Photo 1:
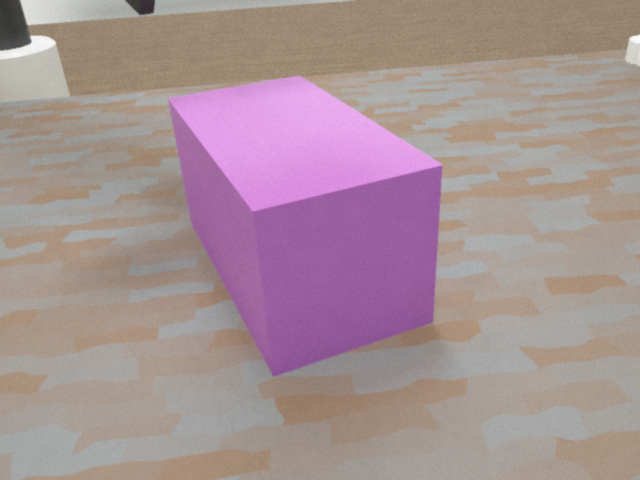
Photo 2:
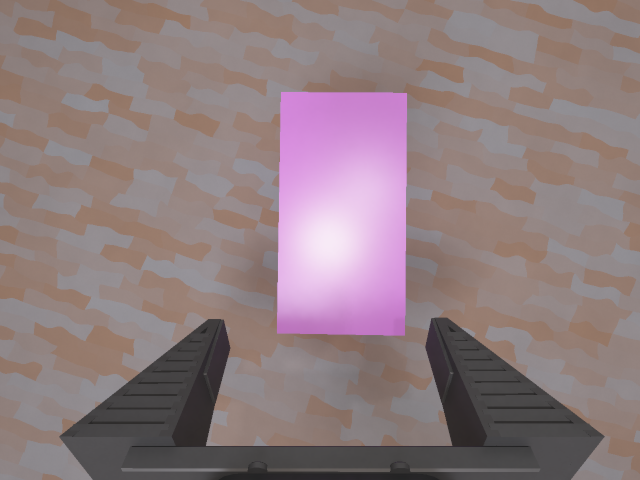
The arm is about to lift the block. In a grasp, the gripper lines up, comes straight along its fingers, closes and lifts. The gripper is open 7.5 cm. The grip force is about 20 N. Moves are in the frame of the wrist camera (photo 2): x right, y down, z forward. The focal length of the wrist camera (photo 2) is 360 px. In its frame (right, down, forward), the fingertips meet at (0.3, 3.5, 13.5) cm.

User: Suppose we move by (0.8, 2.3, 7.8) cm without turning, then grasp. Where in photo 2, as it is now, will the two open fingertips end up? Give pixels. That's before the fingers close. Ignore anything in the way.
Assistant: (275, 338) and (402, 338)

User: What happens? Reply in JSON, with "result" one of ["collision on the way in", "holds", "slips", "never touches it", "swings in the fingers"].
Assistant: {"result": "never touches it"}

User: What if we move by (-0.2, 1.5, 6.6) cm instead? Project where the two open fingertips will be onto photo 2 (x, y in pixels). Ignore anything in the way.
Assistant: (254, 330) and (388, 329)

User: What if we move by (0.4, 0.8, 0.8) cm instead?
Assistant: (241, 350) and (431, 349)
